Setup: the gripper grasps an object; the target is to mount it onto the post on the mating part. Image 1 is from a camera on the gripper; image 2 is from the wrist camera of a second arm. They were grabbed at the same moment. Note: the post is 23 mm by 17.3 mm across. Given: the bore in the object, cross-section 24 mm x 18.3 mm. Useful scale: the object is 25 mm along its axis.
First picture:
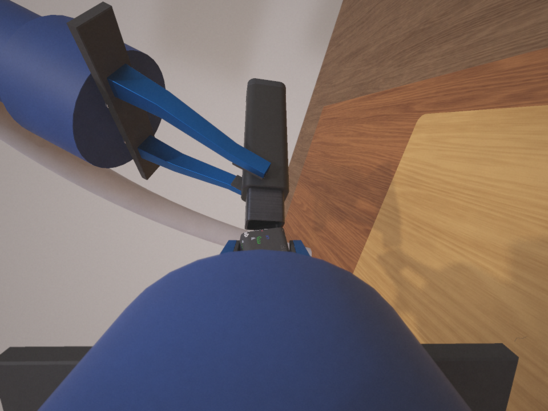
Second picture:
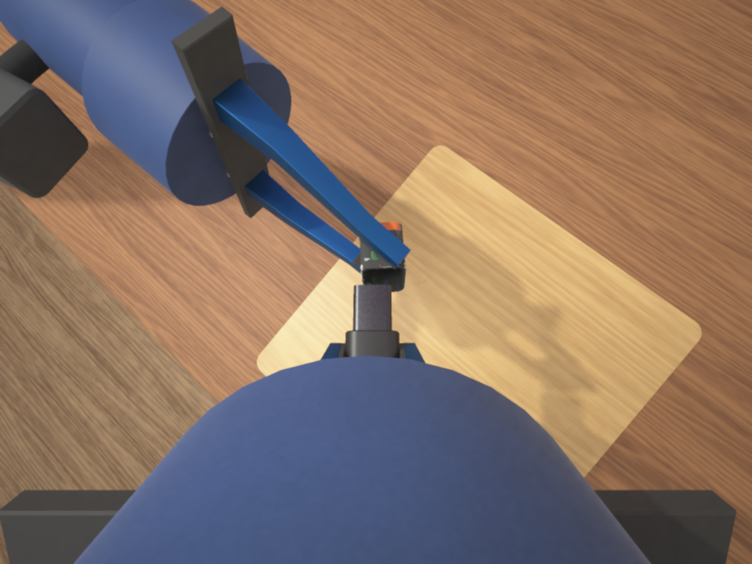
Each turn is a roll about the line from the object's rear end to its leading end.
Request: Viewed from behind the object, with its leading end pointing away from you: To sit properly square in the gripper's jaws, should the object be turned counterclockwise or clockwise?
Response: Counterclockwise
